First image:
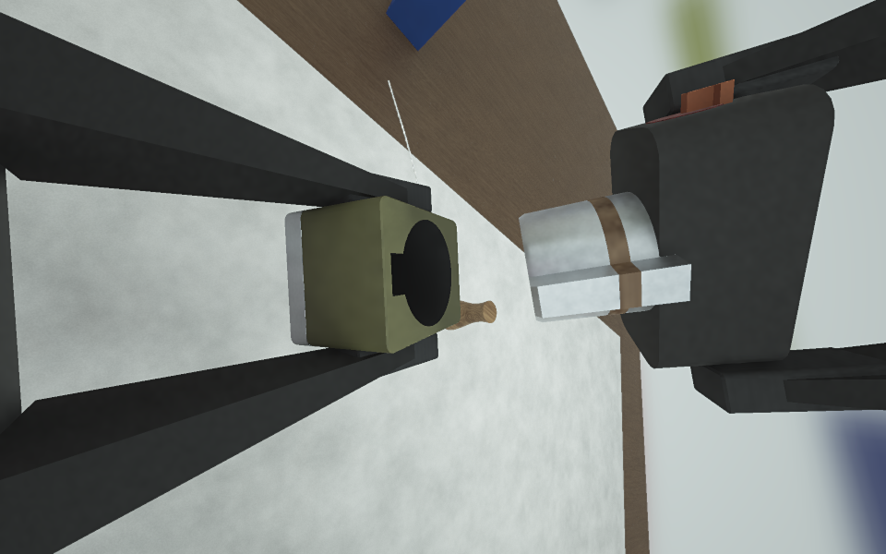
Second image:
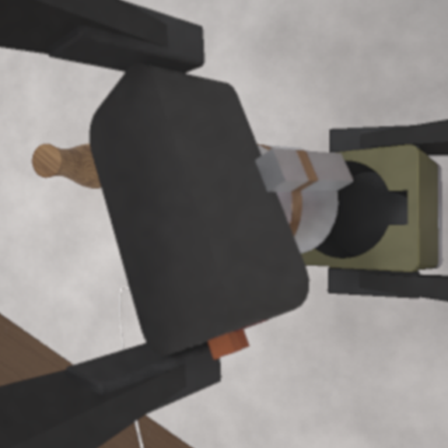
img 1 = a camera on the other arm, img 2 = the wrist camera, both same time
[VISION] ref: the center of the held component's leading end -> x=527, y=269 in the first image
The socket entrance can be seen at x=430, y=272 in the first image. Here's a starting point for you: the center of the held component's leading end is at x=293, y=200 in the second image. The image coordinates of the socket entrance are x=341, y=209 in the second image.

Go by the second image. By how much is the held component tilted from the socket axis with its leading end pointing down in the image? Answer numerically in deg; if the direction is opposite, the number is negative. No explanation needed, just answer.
-9

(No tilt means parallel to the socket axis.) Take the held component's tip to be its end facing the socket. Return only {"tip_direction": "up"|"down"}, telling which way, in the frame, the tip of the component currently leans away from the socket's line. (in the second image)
{"tip_direction": "up"}

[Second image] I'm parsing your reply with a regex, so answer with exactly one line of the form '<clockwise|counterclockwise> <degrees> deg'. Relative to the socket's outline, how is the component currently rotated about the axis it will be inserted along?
counterclockwise 23 deg

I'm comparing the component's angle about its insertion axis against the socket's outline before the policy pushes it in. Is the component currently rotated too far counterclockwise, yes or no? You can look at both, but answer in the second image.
Yes.

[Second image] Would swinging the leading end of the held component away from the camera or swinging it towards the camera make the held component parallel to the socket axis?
away

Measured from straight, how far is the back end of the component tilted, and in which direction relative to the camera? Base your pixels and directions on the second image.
7°, away from the camera

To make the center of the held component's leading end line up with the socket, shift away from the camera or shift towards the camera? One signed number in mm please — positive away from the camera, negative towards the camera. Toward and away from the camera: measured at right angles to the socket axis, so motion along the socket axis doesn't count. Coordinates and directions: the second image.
-2
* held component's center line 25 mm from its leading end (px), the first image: x=627, y=252
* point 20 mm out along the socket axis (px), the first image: x=493, y=270
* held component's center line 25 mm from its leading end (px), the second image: x=232, y=203
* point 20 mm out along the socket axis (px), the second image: x=315, y=203
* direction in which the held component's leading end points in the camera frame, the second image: [0.71, -0.05, 0.70]
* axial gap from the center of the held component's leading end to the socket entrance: 29 mm
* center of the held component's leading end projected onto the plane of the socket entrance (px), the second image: x=334, y=208
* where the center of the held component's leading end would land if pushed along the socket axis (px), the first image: x=434, y=273

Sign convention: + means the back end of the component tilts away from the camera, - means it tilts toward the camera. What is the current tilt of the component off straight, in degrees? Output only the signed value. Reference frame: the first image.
+8

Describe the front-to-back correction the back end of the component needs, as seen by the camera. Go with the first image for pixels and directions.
Leaning toward the camera
